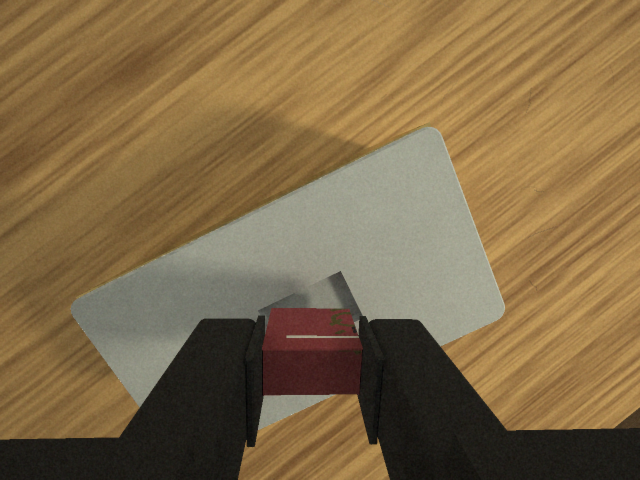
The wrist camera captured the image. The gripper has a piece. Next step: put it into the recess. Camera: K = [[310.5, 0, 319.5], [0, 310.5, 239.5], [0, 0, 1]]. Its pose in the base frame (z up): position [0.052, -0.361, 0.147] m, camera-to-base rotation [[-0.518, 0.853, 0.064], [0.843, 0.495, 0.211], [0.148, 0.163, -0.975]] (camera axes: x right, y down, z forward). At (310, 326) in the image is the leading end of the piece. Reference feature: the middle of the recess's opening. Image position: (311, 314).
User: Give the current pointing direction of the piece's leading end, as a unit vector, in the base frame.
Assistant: [-0.09, 0.06, -0.99]
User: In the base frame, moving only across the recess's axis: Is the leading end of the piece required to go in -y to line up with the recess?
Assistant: yes
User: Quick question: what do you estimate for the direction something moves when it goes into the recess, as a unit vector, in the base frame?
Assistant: [-0.09, 0.06, -0.99]
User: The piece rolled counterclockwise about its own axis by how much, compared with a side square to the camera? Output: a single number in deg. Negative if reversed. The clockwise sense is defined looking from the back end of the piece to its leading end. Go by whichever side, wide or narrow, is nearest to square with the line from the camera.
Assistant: -4
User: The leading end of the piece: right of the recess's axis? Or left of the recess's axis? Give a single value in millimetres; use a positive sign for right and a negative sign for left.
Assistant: -0.6
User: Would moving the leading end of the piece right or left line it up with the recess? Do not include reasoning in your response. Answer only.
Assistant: right
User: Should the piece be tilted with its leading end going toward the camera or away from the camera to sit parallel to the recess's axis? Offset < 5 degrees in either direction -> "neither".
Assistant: neither
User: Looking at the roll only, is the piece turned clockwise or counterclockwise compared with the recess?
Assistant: clockwise
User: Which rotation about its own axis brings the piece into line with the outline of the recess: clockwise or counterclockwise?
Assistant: counterclockwise
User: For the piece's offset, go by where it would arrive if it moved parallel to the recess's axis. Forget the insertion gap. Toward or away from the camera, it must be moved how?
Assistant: Toward the camera
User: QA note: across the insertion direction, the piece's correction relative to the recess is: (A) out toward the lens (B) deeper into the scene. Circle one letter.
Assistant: A
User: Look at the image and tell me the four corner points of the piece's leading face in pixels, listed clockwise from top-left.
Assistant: (271, 307), (349, 308), (347, 344), (271, 344)
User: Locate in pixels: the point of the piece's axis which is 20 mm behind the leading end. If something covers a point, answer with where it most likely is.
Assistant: (312, 369)
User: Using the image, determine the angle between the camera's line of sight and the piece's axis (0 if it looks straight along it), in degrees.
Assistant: 28 degrees
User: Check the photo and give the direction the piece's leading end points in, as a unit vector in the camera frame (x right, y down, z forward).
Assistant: [-0.05, -0.21, 0.98]
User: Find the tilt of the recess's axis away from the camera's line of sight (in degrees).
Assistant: 26 degrees
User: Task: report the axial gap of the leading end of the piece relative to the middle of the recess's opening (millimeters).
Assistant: 3.8 mm
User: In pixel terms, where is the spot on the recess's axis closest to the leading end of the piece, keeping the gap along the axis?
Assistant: (311, 320)
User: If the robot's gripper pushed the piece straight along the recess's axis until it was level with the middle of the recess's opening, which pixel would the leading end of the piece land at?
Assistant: (309, 320)
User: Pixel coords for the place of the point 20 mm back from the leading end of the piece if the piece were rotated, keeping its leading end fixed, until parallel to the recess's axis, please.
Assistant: (312, 369)
